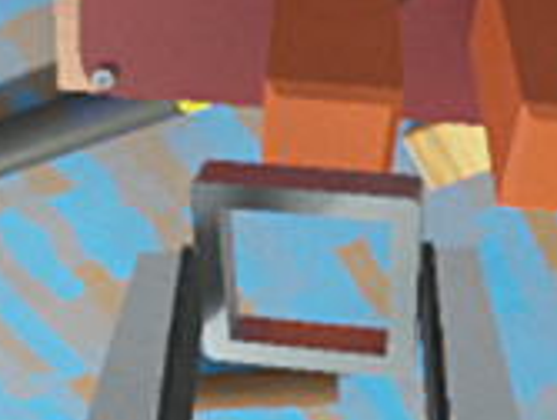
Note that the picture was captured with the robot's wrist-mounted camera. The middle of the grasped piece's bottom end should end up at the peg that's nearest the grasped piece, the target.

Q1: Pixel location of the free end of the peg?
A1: (328, 147)
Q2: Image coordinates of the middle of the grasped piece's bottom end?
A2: (313, 258)
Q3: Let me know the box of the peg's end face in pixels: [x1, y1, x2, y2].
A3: [269, 96, 391, 194]
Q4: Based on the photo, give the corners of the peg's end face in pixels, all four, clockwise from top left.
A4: (276, 96), (391, 106), (377, 194), (269, 186)
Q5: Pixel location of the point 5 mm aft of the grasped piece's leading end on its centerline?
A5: (307, 278)
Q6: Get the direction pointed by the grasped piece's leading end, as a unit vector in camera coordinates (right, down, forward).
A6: [0.15, -0.54, 0.83]
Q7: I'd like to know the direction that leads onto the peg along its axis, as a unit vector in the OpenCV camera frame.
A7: [-0.01, -0.64, 0.77]
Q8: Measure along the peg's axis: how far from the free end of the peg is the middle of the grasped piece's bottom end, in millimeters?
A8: 27 mm
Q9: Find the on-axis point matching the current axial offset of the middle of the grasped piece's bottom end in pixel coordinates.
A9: (327, 260)
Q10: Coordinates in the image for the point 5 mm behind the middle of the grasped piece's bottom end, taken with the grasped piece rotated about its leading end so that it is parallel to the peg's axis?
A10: (312, 282)
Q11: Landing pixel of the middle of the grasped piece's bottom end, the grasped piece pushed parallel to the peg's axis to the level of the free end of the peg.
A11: (316, 145)
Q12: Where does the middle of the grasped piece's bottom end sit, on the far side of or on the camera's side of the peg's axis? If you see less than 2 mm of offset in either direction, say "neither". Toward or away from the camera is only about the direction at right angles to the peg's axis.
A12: neither
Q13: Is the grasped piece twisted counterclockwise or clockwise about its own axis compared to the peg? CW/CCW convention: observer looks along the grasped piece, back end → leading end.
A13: Counterclockwise
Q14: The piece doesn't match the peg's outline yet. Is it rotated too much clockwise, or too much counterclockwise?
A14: It's rotated too much counterclockwise.
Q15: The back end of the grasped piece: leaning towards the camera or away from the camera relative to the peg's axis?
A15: Towards
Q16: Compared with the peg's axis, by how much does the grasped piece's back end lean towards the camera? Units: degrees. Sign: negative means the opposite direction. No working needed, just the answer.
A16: +6
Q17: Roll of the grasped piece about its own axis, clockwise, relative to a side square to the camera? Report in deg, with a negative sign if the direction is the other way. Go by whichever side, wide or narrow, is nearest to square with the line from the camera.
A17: -15
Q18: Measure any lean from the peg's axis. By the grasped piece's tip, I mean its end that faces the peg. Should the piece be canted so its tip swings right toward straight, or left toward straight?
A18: Left
